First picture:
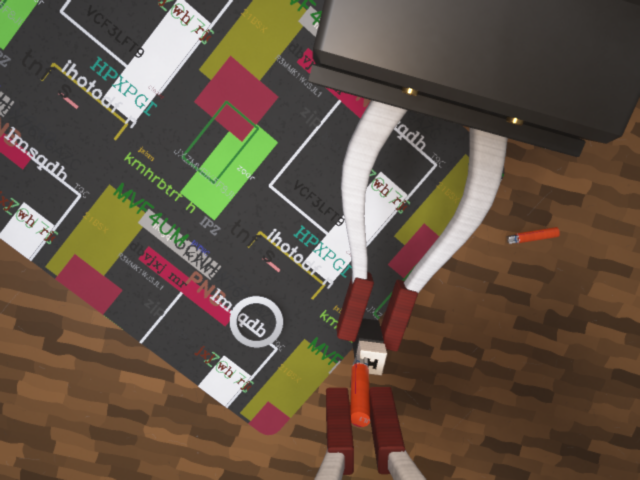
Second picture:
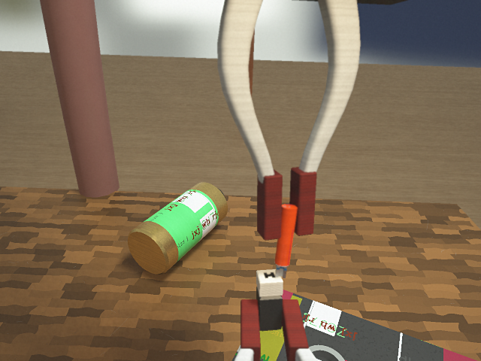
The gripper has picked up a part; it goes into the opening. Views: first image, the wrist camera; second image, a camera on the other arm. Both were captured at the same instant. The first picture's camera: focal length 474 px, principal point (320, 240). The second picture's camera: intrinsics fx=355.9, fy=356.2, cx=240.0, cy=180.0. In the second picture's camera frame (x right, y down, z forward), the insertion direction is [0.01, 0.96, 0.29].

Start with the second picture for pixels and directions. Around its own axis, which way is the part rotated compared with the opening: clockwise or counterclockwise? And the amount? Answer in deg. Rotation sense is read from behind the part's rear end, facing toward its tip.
Clockwise, 10°

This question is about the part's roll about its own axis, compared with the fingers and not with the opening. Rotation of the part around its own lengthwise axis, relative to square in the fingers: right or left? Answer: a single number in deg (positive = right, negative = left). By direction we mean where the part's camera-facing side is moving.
-20

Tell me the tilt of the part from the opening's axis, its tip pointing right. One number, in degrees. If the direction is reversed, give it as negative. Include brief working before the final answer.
Tip at (280, 275)
30 mm back along its center line: (289, 209)
If it were straight, that would be at (282, 209)
The difference has a component of 6.8 px right
At about 2.5 px/mm, that's 6.8 / 2.5 = 2.7 mm
Its rear end leans asin(2.7 / 30) = 5° that way, so its tip points left
So: -5

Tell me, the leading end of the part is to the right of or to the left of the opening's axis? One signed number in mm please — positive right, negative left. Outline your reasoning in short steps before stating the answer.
Tip at (280, 275), opening at (269, 275)
Gap along the axis ≈ 0.4 mm
Pushed straight in, it lands at (280, 276)
Its miss has a component of 10.9 px right
Scale that way ≈ 2.35 px/mm
Offset = 10.9 / 2.35 = 4.6 mm
So: +4.6

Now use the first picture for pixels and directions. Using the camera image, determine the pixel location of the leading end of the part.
(360, 360)

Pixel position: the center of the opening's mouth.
(371, 363)

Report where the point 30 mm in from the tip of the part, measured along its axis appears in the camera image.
(359, 416)

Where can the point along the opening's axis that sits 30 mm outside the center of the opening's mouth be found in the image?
(381, 421)

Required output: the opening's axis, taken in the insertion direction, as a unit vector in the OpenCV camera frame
[-0.01, -0.36, 0.93]

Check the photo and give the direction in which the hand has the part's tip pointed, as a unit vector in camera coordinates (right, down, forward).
[0.08, -0.35, 0.93]

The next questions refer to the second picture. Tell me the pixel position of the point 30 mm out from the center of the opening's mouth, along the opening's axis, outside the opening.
(270, 210)

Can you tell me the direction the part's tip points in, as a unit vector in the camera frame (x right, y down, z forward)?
[-0.09, 0.96, 0.28]

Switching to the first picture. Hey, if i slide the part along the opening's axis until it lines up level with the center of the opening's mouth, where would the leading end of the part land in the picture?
(360, 359)
